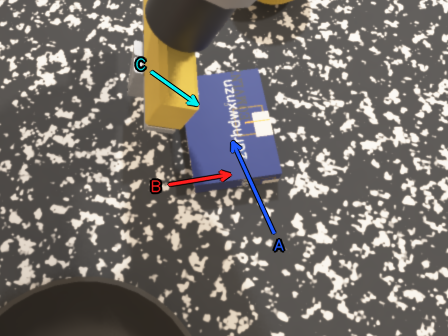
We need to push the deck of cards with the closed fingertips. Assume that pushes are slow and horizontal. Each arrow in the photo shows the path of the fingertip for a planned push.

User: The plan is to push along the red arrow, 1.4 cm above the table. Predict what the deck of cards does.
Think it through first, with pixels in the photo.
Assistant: The push goes from (169, 184) to (229, 174).
In the photo, it goes mostly right.
The center of mass is at (227, 128).
The push's line passes below the center of mass.
Pushing right, below the center of mass, turns it counterclockwise.
Answer: It slides, and turns counterclockwise by about 30° (seen from above).
